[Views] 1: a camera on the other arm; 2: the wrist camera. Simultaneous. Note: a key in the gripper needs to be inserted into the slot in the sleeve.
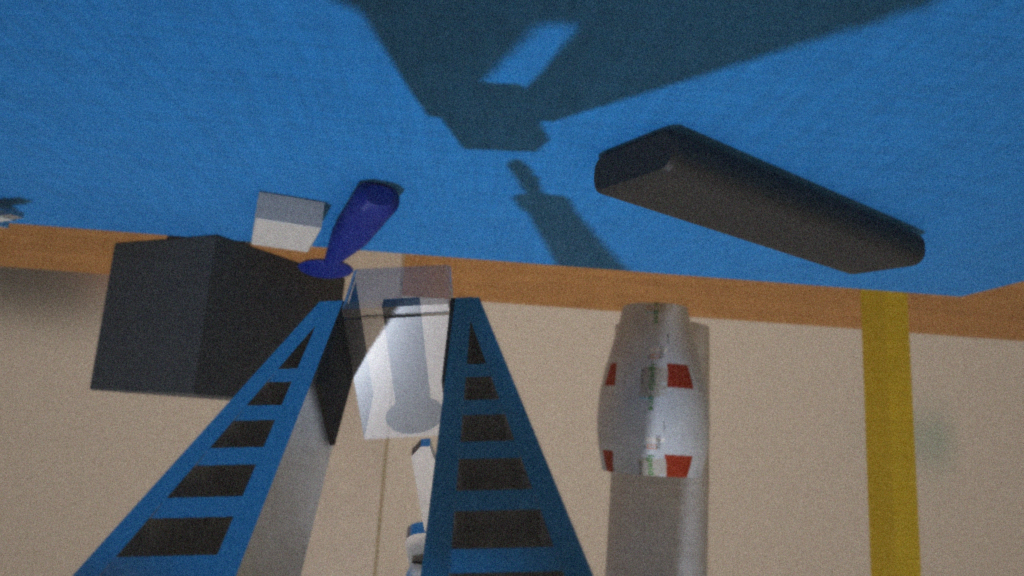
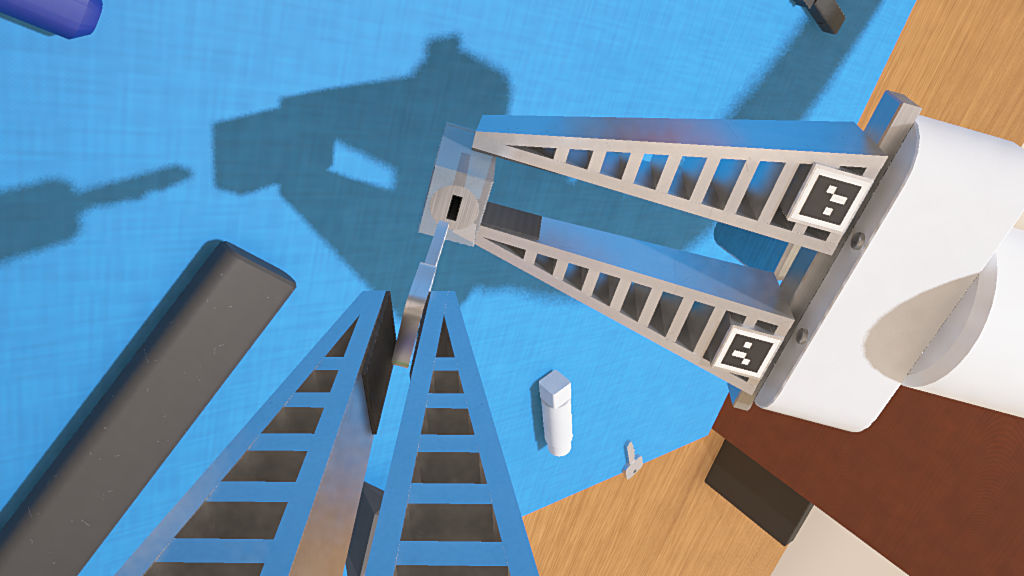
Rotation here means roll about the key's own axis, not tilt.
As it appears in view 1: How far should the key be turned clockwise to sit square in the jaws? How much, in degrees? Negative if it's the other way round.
16.3

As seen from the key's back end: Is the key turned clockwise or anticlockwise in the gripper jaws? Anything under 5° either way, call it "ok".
clockwise

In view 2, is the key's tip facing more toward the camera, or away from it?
away
